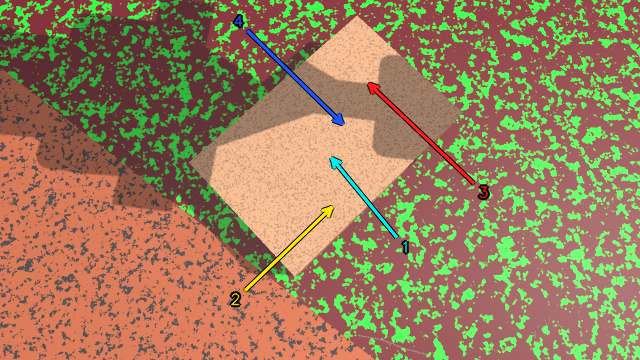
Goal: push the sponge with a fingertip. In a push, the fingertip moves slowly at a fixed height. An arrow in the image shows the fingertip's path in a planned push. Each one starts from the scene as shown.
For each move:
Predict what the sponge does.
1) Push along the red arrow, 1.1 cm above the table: It slides, and turns counterclockwise by about 35° (seen from above).
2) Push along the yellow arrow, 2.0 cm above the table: It slides, and turns counterclockwise by about 15° (seen from above).
